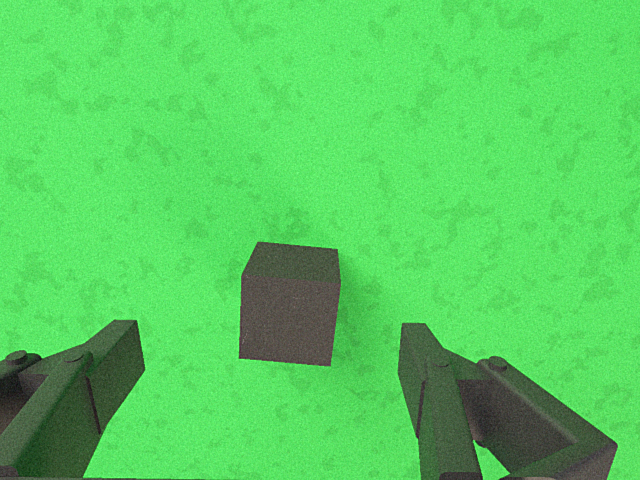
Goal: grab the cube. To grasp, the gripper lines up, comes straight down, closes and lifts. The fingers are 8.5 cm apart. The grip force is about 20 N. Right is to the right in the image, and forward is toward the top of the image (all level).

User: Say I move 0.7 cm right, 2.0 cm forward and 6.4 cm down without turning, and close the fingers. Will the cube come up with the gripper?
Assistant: No.

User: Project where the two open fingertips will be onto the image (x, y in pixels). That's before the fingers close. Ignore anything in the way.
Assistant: [211, 230] and [392, 231]

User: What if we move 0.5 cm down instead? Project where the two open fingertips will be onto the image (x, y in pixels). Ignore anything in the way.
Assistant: [148, 337] and [396, 340]

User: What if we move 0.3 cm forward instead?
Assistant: [140, 337] and [400, 340]

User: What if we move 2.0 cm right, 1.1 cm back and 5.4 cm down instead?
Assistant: [238, 299] and [419, 301]
